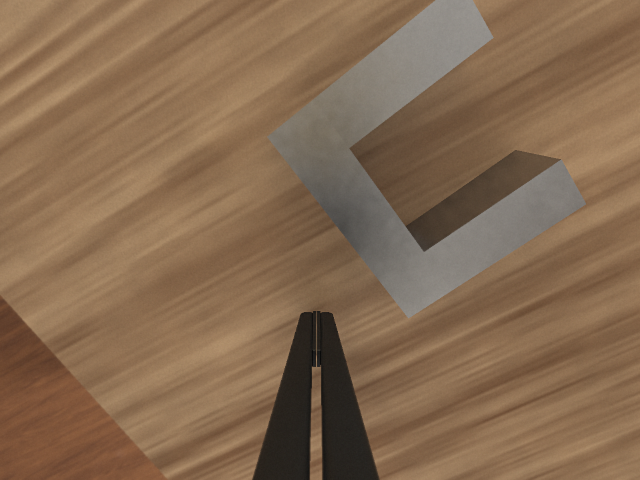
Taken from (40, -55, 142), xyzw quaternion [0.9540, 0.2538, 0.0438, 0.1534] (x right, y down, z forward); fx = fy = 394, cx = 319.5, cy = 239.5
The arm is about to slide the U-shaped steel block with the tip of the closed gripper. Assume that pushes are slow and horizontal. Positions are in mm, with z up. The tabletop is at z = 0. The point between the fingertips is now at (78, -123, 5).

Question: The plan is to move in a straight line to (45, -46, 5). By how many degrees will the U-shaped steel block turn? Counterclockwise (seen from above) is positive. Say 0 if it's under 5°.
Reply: -30

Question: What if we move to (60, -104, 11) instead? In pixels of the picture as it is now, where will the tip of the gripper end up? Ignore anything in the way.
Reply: (298, 263)
